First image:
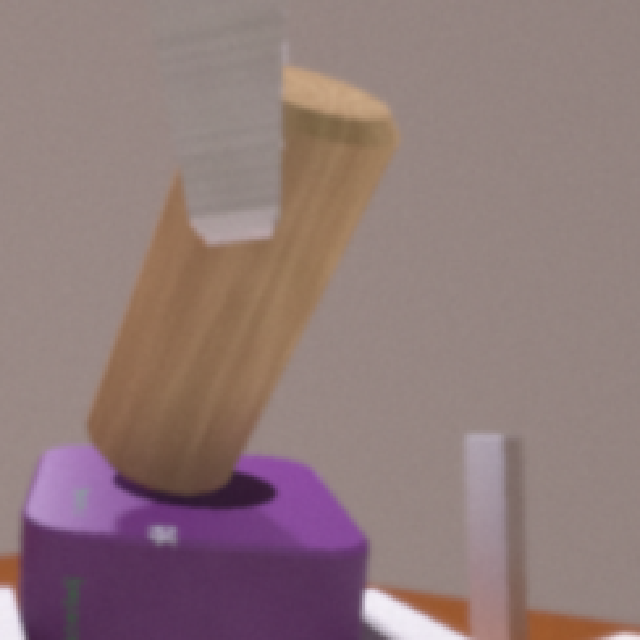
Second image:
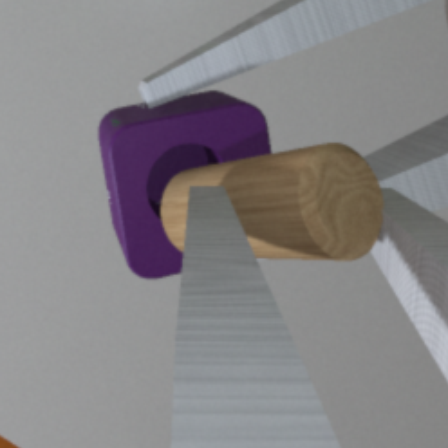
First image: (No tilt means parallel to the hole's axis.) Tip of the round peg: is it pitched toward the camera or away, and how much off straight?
Away, 22°
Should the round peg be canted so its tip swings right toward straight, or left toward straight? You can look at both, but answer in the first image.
Right
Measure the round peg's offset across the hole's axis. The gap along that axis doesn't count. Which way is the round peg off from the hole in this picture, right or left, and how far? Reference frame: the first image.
Left, 5.3 mm
